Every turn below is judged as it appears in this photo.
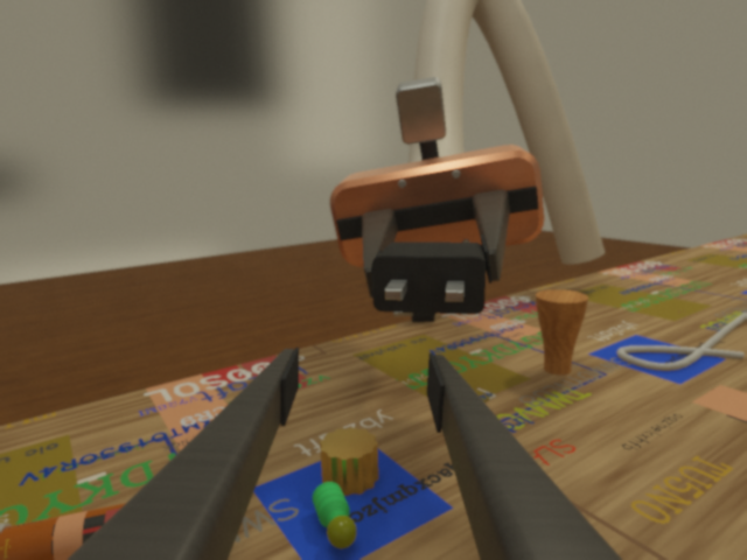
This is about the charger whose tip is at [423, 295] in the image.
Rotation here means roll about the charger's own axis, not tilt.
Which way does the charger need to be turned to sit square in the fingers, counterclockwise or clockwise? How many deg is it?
9 degrees counterclockwise
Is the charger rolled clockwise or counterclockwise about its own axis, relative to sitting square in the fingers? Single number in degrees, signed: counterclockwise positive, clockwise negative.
-9
